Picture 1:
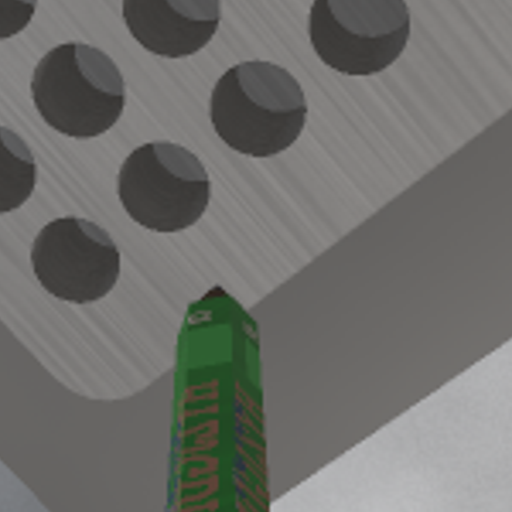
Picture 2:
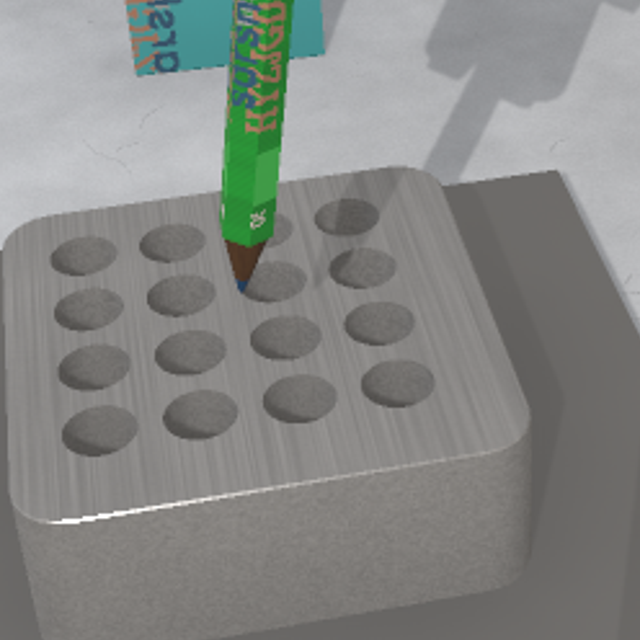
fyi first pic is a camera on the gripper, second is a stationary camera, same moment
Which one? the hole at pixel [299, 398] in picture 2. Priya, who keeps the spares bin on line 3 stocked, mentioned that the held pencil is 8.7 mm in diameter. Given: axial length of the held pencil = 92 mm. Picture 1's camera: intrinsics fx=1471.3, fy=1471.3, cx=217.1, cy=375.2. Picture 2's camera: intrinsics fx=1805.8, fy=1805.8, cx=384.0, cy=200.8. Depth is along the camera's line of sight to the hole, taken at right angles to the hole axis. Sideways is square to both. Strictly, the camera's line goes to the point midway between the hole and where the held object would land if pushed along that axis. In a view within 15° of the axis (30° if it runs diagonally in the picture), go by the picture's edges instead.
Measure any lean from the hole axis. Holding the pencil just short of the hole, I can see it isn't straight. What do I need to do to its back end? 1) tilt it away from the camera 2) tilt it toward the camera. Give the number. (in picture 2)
1

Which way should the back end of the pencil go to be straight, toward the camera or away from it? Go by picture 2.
Away from the camera, by 5°.

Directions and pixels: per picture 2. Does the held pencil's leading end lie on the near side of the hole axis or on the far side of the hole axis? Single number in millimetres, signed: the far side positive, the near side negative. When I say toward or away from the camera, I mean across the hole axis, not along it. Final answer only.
-9.8

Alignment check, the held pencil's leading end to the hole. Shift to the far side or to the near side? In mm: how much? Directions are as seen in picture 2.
Far side, 9.8 mm

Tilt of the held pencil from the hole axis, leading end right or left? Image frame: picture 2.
Left
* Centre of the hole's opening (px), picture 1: (257, 109)
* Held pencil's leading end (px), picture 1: (217, 288)
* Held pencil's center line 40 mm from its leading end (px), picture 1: (217, 452)
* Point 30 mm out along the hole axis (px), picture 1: (219, 180)
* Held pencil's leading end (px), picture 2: (241, 290)
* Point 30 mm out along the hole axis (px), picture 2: (286, 254)
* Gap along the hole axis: 31.1 mm
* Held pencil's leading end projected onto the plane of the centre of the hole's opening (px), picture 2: (258, 442)
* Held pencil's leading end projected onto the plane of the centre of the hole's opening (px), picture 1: (256, 201)

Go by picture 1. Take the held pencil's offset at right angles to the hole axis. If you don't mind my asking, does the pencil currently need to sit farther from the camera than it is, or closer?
closer

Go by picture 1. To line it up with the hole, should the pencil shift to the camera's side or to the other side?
the camera's side

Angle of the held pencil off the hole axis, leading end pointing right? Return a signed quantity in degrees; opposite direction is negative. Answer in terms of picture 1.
-8
